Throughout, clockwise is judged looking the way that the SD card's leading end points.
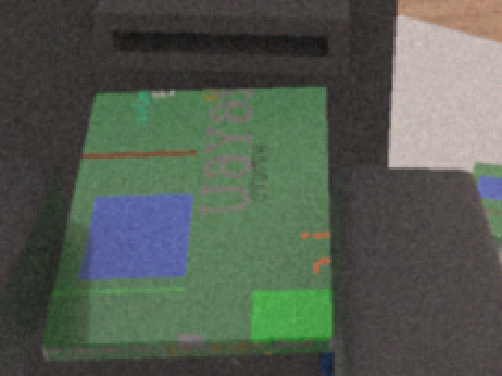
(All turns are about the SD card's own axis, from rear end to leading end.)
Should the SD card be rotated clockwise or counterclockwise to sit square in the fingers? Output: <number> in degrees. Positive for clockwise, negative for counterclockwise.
4
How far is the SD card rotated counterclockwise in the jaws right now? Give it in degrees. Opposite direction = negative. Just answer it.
4
